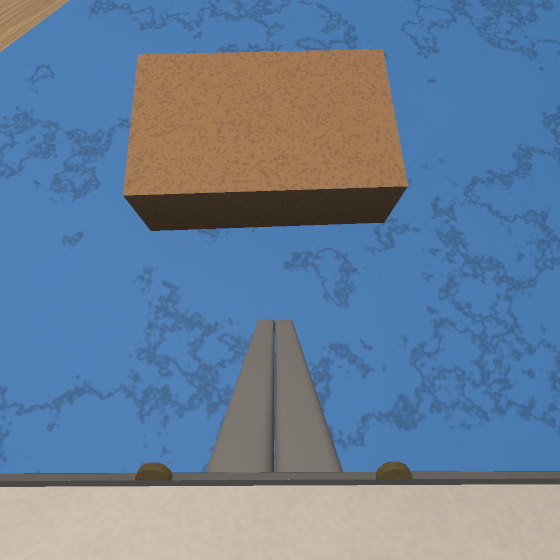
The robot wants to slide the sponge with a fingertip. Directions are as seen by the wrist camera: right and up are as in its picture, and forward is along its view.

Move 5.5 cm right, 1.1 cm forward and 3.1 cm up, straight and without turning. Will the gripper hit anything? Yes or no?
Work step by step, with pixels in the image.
Path of the gripper's tip: [275, 337] to [421, 251]
Height above the table: 1.7 cm to 1.7 cm
Nothing is in the way.
Answer: No

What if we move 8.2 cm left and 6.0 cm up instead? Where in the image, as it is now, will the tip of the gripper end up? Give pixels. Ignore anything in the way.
[39, 165]

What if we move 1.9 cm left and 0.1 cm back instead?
[220, 337]
